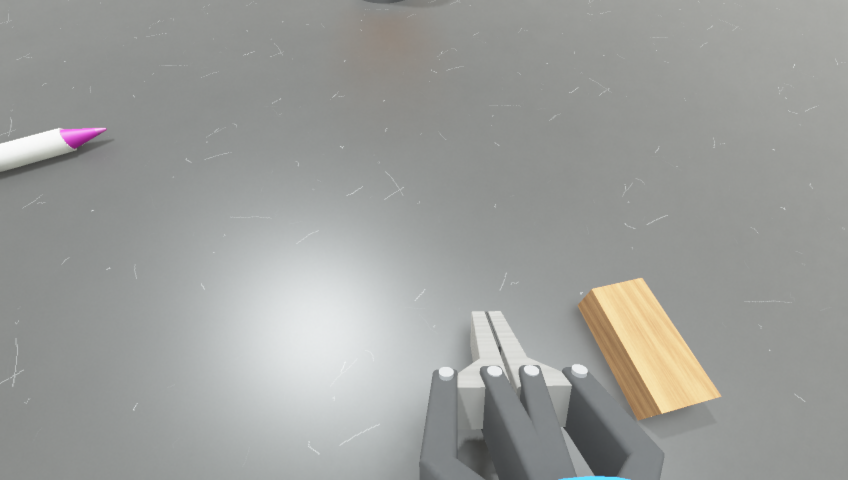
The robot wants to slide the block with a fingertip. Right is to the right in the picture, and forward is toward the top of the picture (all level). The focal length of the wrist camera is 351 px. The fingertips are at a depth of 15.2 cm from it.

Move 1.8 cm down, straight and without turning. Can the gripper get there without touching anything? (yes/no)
no

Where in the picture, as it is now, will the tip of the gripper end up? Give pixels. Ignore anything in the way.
[479, 342]

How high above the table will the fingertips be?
-1.0 cm
